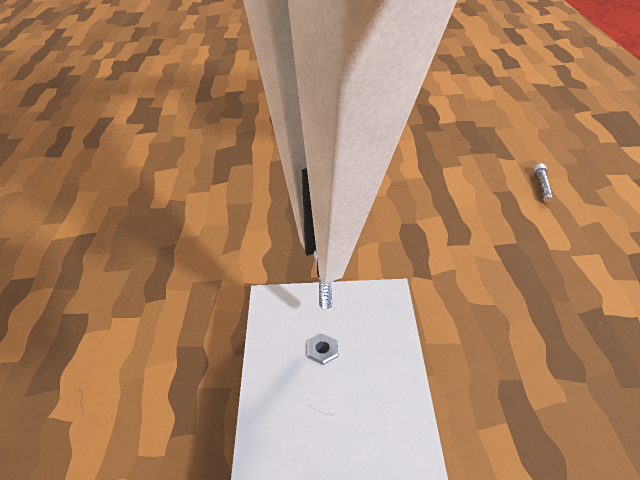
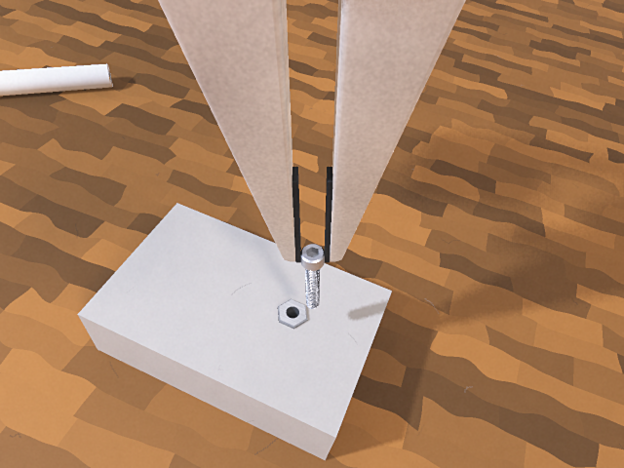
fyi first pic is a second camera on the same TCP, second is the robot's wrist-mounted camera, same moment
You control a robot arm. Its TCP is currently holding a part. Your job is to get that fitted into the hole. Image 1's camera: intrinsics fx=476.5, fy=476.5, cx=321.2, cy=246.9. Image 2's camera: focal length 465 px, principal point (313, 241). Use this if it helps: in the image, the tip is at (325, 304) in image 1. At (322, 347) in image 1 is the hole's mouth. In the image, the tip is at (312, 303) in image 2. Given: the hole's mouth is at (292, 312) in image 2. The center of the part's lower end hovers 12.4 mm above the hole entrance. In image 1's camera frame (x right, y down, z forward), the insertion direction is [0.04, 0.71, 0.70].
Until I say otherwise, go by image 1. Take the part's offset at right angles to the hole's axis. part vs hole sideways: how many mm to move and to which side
1.7 mm, left
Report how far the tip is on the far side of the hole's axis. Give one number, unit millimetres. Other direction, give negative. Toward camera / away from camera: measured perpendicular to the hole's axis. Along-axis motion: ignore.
6.2
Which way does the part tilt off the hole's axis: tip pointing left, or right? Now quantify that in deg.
2° left
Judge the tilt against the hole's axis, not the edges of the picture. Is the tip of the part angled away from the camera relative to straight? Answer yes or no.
yes
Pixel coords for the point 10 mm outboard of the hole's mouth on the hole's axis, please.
(321, 327)
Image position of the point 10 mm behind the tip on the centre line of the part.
(326, 284)
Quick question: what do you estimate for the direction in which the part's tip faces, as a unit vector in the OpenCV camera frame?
[0.00, 0.63, 0.77]
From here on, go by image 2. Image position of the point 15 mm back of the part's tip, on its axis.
(312, 274)
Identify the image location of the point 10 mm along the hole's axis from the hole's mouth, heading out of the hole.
(295, 295)
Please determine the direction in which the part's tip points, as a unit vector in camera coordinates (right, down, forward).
[0.00, 0.63, 0.77]
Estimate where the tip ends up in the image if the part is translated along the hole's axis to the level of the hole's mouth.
(308, 324)
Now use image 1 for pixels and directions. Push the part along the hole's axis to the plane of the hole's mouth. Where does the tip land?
(327, 329)
